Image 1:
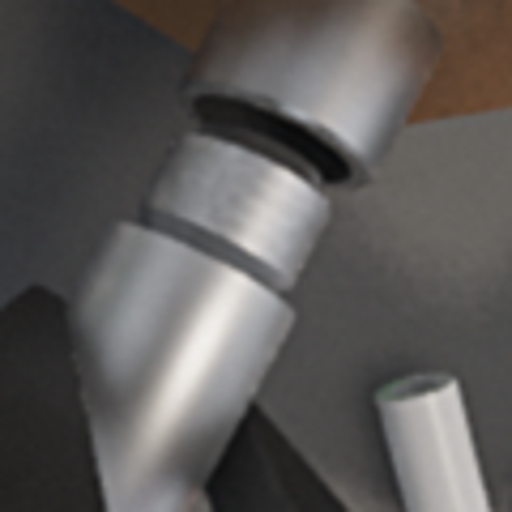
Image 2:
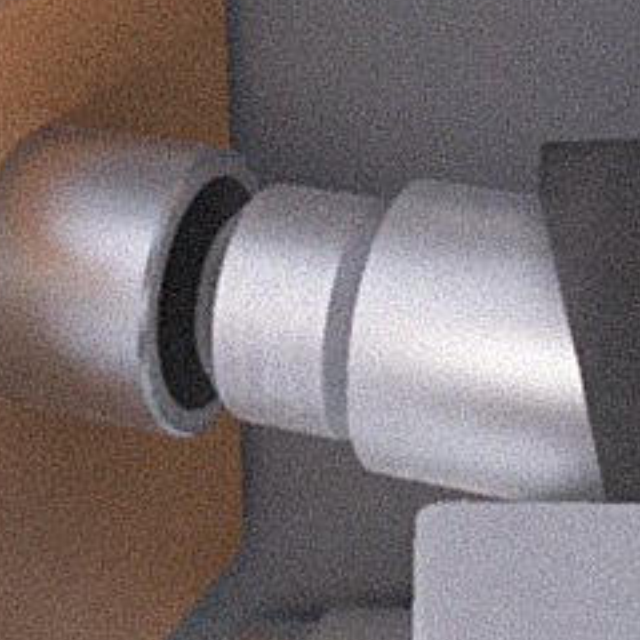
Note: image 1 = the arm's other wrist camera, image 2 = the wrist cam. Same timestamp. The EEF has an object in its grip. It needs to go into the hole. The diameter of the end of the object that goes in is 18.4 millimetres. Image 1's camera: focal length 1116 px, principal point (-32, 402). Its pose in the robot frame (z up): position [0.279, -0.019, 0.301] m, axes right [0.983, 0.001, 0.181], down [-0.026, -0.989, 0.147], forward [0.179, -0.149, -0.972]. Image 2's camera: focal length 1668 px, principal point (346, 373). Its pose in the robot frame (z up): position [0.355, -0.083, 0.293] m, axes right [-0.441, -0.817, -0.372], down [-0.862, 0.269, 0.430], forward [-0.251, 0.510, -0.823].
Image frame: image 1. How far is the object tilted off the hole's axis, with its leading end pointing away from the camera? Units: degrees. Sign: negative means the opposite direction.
0
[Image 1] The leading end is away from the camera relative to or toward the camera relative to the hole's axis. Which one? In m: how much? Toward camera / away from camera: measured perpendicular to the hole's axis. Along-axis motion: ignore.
0.0000 m
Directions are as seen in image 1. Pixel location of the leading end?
(262, 154)
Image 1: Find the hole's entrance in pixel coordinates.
(270, 139)
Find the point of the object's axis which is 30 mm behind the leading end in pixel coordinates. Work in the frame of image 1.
(128, 403)
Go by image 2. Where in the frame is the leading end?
(232, 296)
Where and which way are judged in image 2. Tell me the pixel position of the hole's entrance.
(211, 293)
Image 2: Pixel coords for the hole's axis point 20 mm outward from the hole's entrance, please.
(455, 335)
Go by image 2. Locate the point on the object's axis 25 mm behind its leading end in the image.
(544, 351)
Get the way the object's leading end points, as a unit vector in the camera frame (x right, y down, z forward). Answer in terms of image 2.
[-0.93, -0.17, 0.33]
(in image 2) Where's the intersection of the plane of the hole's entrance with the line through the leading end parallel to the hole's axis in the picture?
(211, 293)
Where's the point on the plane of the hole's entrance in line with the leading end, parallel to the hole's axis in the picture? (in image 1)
(271, 139)
